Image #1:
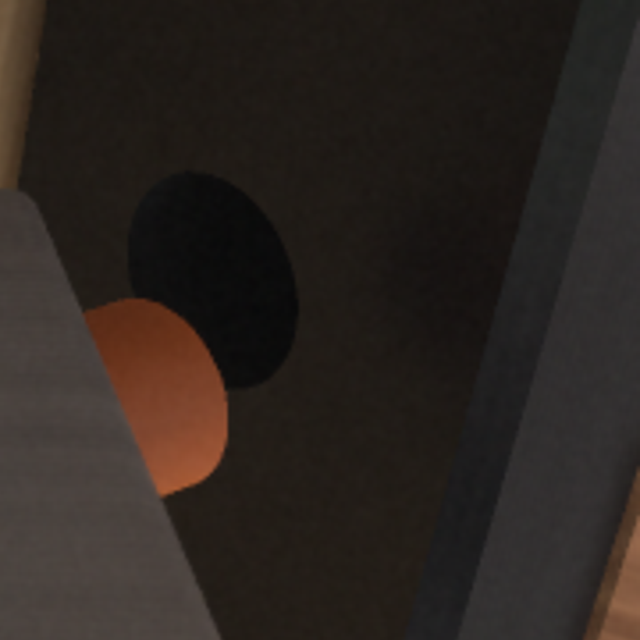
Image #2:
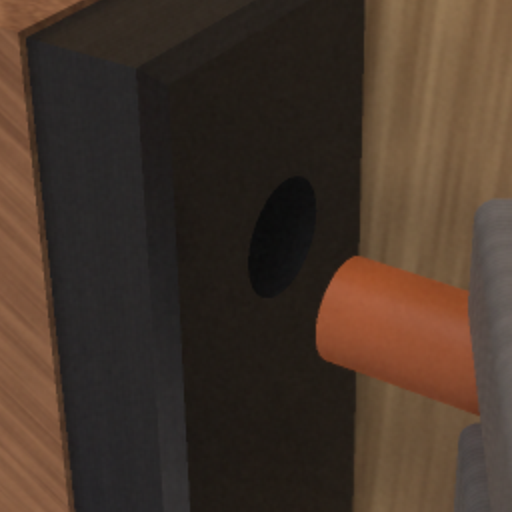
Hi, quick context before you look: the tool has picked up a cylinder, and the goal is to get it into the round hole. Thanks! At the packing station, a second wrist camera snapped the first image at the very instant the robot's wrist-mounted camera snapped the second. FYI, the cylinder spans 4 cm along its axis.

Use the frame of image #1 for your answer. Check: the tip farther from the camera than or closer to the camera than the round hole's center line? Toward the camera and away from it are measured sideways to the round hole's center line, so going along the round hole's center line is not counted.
Closer

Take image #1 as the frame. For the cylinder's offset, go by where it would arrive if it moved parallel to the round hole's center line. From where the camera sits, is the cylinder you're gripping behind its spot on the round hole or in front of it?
In front

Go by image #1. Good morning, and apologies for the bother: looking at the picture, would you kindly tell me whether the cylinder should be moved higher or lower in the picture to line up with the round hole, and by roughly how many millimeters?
Higher, by 4.4 mm

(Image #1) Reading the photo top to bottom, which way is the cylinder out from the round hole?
Toward the bottom
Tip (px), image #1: [153, 392]
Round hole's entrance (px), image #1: [209, 281]
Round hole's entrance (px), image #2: [283, 237]
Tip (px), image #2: [344, 308]
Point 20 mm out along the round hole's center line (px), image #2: [476, 299]
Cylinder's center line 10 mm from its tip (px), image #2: [446, 343]
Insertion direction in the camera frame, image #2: [-0.86, -0.27, 0.43]
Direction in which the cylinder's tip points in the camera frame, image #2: [-0.86, -0.27, 0.44]
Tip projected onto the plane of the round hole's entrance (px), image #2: [243, 274]
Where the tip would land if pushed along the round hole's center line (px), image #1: [309, 337]

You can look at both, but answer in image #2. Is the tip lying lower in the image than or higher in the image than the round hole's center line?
Lower
